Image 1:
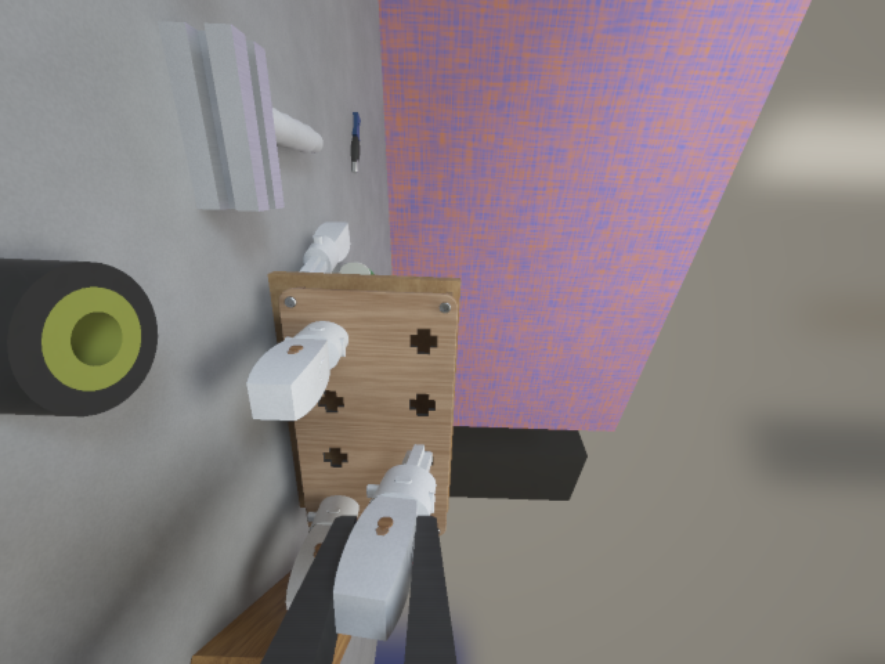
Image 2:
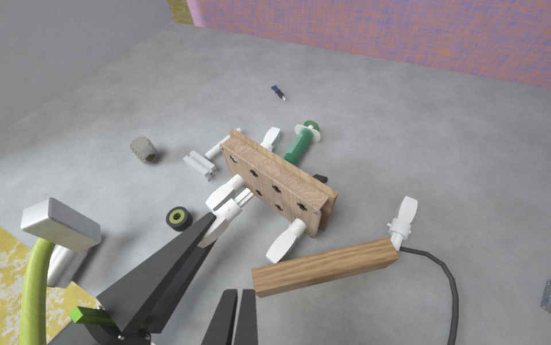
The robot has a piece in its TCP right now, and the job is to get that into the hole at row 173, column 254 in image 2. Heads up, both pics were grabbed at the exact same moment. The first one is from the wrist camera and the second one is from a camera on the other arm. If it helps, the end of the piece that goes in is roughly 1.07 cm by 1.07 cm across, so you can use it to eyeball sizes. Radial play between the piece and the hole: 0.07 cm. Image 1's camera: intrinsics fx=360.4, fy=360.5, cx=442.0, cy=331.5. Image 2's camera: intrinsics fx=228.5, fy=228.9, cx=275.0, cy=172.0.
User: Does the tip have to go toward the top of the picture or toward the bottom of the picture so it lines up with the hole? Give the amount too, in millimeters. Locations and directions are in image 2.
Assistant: Up, 11 mm

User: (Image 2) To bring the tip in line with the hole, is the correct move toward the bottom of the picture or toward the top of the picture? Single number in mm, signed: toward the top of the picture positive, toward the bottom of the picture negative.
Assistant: +11

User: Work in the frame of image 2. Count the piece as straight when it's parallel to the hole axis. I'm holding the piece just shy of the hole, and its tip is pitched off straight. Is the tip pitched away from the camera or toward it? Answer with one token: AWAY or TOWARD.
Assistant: TOWARD

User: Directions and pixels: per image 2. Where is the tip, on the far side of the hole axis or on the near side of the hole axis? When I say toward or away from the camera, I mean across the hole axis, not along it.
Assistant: Near side

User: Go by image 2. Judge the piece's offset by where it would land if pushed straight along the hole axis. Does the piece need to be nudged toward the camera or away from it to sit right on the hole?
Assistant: Away from it
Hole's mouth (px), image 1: (422, 405)
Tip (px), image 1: (419, 455)
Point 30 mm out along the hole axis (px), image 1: (417, 447)
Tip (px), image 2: (250, 191)
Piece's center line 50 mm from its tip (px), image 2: (212, 226)
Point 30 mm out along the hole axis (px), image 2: (234, 192)
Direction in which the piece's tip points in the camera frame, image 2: [0.72, -0.66, 0.22]
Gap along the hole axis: 19 mm
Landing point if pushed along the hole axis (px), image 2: (262, 179)
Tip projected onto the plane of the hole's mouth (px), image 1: (422, 428)
